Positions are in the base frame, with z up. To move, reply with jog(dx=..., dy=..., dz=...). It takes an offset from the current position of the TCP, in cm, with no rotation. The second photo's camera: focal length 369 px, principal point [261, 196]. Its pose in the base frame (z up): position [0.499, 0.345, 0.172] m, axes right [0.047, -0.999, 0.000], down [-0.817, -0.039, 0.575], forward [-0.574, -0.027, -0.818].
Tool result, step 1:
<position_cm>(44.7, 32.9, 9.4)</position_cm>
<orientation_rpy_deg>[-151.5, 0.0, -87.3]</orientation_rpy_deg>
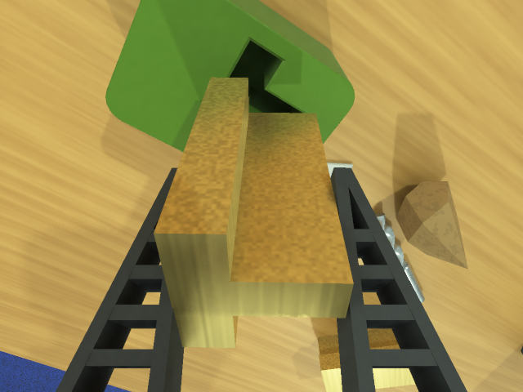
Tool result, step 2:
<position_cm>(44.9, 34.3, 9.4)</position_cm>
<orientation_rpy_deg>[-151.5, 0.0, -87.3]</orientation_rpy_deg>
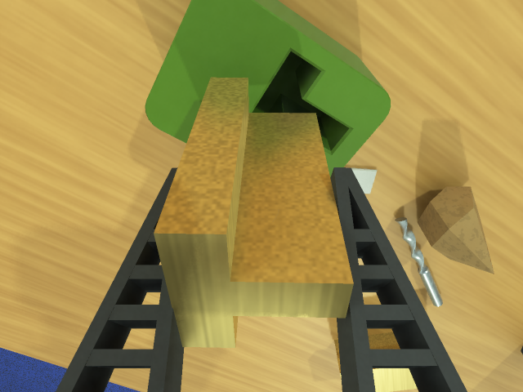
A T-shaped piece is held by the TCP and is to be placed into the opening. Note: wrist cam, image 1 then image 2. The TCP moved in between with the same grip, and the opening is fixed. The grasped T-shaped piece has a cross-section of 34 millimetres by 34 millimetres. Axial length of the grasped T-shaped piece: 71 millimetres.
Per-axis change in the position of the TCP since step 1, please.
(0.2, 1.4, 0.0)
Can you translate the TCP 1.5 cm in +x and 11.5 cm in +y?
jog(dx=1.5, dy=11.5, dz=0.0)
